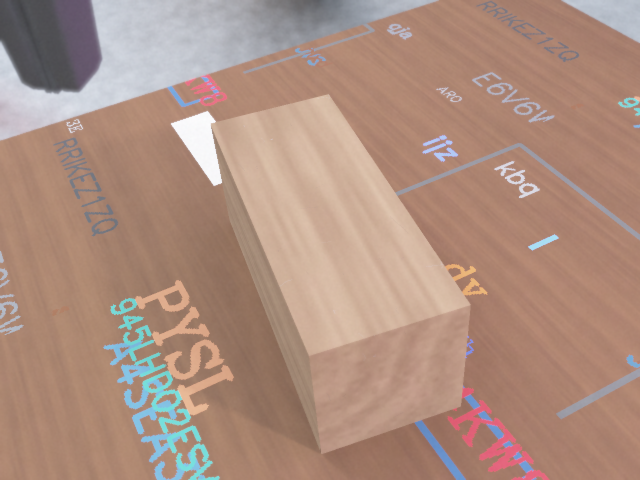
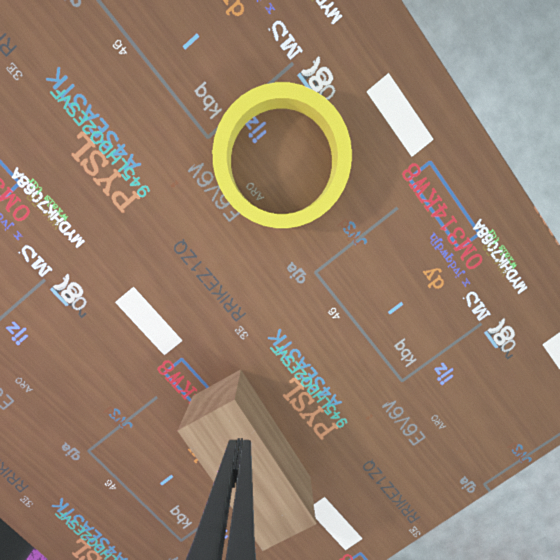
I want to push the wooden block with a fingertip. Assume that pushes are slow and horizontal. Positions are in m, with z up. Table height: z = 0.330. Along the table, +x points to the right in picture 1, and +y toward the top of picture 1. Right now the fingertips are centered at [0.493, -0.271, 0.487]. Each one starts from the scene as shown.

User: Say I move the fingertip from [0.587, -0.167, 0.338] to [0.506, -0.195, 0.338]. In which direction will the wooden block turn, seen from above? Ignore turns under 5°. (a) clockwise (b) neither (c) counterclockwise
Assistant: a

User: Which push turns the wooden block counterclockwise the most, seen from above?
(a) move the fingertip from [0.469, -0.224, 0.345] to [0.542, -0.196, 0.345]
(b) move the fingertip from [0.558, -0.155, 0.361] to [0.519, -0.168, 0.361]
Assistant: (a)

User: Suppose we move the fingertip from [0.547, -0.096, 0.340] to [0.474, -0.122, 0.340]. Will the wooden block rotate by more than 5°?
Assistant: Yes.

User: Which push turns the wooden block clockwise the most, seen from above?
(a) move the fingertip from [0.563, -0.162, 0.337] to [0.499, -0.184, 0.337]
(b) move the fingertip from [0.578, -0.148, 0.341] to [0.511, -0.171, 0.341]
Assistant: (a)

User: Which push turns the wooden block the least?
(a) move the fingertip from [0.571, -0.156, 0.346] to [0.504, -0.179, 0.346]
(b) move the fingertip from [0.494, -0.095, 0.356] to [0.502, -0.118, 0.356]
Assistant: (b)

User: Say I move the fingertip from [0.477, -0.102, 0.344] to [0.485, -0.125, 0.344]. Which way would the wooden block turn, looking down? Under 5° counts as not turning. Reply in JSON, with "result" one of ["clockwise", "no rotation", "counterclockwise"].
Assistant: {"result": "no rotation"}

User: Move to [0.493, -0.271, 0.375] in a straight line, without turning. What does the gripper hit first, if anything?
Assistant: Nothing

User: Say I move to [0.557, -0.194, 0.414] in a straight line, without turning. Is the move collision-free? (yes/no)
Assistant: yes

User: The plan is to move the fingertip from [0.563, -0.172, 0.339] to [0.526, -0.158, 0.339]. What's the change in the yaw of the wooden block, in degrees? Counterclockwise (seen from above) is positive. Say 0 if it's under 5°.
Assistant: 11

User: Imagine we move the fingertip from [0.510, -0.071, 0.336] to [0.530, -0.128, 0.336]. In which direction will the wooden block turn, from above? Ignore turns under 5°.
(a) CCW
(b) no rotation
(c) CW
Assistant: c

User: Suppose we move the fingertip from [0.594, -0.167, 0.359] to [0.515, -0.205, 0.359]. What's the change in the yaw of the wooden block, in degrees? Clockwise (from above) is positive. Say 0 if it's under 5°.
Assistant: 35

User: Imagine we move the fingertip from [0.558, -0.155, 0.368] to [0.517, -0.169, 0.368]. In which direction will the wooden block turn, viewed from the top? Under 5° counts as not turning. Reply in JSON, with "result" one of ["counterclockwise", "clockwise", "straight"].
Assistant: {"result": "straight"}
